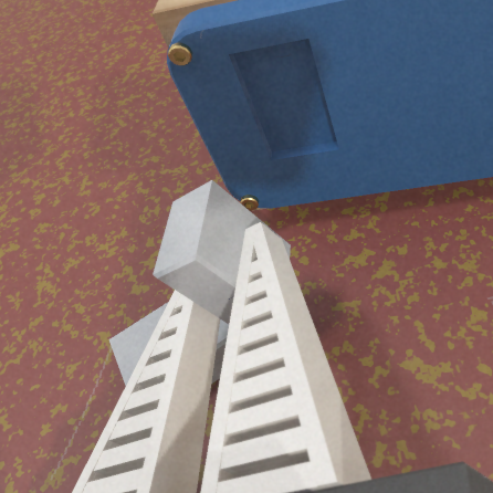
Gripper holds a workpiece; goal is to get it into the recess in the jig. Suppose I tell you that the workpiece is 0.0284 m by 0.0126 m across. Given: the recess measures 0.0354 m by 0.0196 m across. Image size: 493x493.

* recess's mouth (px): [287, 105]
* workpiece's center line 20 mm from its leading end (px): [222, 292]
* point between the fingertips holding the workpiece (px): [236, 247]
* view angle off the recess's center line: 38°
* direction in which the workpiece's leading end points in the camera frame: [0.03, -0.70, 0.71]
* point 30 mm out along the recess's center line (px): [280, 190]
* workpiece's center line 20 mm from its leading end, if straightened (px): [222, 292]
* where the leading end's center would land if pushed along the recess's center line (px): [246, 150]
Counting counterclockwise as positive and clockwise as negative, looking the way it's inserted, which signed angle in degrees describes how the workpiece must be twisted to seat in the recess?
-23°
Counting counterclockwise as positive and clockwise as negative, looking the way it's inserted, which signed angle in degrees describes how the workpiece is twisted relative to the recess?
23°
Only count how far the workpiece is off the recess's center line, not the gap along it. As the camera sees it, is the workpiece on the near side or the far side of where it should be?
the far side
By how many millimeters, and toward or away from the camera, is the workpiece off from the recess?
17.5 mm away from the camera.
